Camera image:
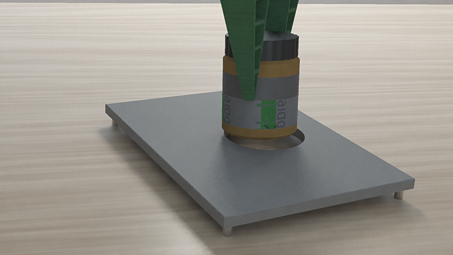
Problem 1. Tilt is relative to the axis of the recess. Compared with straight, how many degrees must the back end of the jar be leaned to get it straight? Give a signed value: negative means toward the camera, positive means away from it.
-5.9°

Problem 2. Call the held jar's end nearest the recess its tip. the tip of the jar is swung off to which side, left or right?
right

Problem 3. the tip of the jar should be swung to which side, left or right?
left

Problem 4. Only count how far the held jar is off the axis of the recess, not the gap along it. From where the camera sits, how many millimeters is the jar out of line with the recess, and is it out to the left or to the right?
3.5 mm, to the left

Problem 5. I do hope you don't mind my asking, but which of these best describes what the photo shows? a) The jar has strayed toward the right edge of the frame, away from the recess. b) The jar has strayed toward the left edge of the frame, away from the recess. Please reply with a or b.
b

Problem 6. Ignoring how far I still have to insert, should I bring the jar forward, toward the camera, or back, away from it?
I should bring it back.

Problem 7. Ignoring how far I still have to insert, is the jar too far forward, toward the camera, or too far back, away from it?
It's too far forward.
